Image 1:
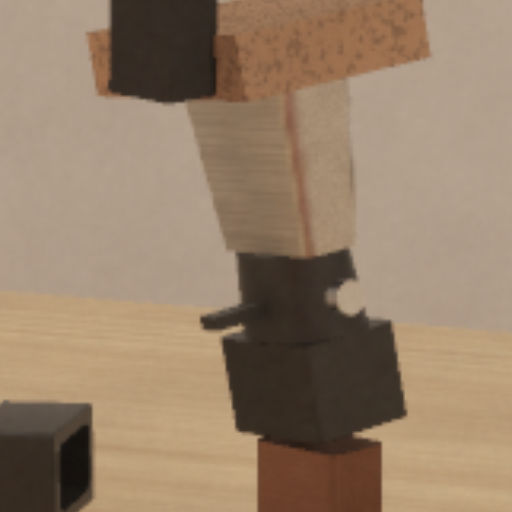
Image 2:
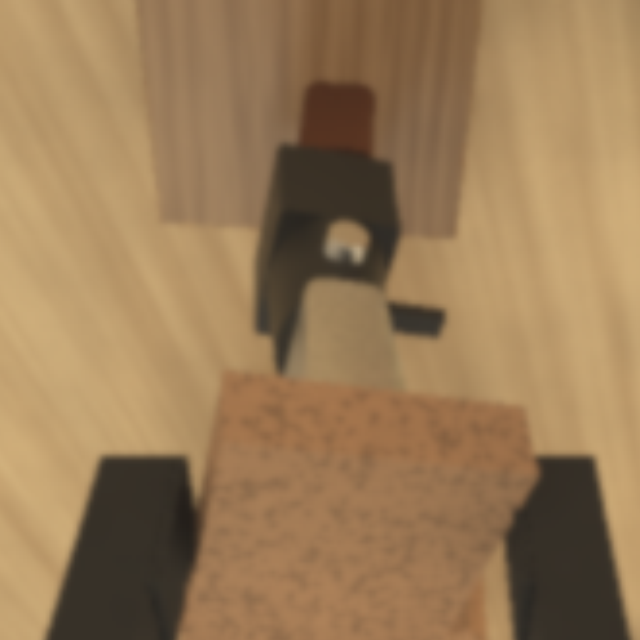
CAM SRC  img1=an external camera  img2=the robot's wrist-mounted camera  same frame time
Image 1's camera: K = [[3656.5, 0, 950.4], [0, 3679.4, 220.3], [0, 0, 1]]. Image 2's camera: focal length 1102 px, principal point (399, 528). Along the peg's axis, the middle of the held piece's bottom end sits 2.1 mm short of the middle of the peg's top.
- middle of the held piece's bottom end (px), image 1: (321, 424)
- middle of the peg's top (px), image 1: (319, 440)
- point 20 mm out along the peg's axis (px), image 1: (317, 313)
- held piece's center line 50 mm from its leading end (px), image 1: (268, 107)
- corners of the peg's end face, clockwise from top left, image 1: (250, 439), (303, 425), (387, 442), (335, 456)
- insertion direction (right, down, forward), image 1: [-0.02, 0.98, 0.18]
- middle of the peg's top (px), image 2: (333, 202)
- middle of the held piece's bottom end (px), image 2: (321, 216)
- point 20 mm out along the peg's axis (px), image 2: (327, 278)
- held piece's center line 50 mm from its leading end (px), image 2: (337, 472)
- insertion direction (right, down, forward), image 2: [0.00, -0.73, 0.68]
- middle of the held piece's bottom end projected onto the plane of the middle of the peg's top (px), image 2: (321, 208)
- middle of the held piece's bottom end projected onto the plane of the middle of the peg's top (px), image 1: (321, 437)
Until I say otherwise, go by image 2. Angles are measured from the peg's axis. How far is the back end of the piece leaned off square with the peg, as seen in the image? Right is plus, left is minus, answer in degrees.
6°
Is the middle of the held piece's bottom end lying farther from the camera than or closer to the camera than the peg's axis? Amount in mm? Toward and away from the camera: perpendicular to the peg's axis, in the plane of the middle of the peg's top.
farther, 1.2 mm
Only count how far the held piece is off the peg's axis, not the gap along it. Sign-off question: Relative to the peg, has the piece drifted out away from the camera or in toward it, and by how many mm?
Out away from the camera, 1.2 mm
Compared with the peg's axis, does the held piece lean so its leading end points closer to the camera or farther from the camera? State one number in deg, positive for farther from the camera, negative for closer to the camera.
-6
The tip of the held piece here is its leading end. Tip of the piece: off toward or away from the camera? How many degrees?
Toward, 6°
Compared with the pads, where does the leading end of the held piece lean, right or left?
left
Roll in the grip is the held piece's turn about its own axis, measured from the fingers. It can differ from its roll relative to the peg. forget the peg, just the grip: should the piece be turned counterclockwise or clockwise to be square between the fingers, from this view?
counterclockwise
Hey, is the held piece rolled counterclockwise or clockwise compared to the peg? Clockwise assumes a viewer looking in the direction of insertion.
clockwise
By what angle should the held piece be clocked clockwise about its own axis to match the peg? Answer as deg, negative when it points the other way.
-11
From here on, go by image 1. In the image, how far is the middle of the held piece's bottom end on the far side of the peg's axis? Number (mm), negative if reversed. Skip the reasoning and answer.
2.0
